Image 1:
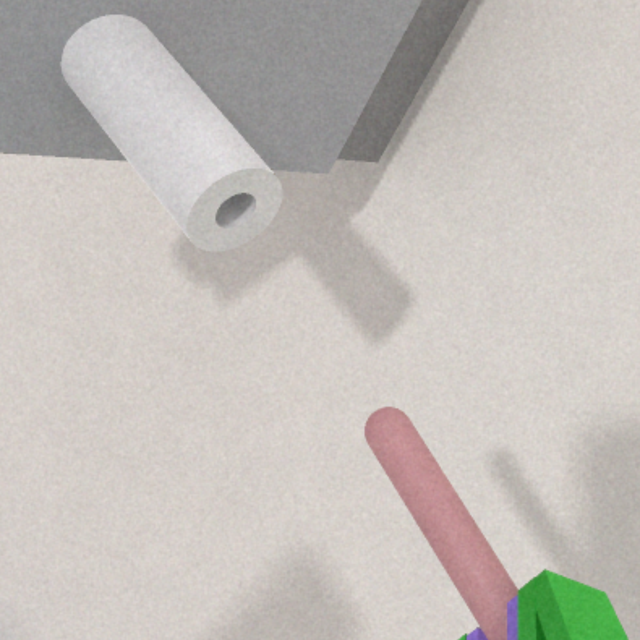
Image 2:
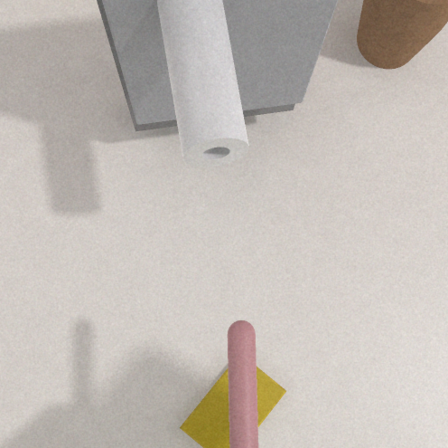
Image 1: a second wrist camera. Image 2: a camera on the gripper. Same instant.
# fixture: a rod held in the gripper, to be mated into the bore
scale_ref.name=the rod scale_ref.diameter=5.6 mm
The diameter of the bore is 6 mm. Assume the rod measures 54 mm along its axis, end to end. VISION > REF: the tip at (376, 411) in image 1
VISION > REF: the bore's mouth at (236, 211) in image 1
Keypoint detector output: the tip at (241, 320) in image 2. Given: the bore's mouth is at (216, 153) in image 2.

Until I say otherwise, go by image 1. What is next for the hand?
Swing the rod's rear end 6.6° right and 5.2° closer to the camera, pivoting on its tip. Move the rod 2.2 mm right and 1.2 mm farther from the camera. Then guide it straight in.
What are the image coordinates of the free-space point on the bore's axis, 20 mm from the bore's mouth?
(319, 312)
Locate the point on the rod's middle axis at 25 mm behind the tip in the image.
(492, 596)
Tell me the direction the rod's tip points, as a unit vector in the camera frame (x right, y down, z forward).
[-0.55, -0.78, 0.31]
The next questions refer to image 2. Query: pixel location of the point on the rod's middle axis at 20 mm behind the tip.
(243, 423)
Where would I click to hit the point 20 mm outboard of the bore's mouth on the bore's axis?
(232, 244)
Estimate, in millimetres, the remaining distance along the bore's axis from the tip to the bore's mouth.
35.9 mm
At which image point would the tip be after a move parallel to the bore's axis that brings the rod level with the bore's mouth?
(211, 149)
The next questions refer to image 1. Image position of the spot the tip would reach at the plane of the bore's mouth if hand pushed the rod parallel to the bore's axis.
(218, 216)
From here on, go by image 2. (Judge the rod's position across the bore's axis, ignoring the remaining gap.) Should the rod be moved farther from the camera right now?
Yes
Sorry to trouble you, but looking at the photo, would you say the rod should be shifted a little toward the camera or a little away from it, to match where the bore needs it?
away
